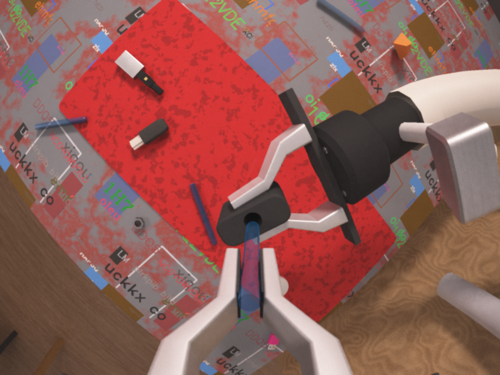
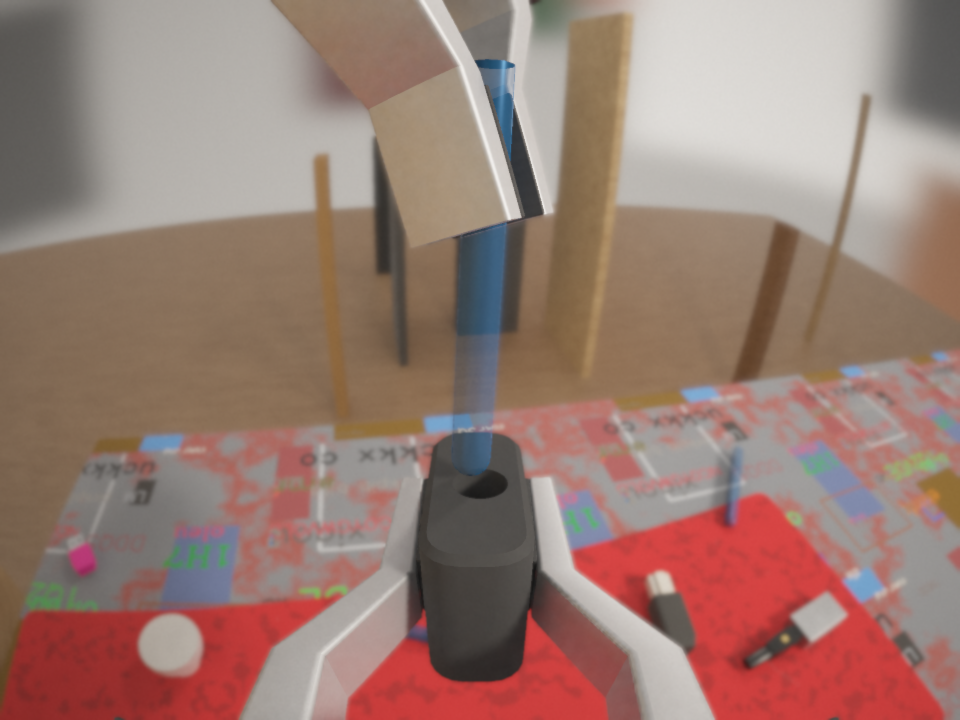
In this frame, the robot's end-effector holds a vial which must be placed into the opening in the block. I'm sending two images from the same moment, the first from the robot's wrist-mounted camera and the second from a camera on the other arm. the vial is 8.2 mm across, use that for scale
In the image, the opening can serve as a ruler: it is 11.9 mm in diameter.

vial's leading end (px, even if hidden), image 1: [252, 225]
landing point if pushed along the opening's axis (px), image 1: [252, 224]
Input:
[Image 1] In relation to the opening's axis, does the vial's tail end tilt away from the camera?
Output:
no
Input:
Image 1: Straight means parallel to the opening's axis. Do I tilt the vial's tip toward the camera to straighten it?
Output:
Yes.
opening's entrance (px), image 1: [252, 221]
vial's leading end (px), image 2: [469, 472]
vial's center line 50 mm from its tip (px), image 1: [251, 262]
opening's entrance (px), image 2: [480, 483]
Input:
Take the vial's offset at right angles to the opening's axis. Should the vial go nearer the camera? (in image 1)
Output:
Yes
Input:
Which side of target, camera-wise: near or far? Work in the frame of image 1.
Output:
Far.
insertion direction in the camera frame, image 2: [0.00, 0.94, 0.33]
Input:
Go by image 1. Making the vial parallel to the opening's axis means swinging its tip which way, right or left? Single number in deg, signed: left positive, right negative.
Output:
2
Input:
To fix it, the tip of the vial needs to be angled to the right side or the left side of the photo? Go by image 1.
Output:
It needs to be angled to the left side.
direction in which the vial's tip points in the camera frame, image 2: [-0.05, 0.94, 0.33]
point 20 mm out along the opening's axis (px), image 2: [480, 398]
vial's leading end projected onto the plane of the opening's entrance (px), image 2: [470, 480]
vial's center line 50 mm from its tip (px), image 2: [483, 234]
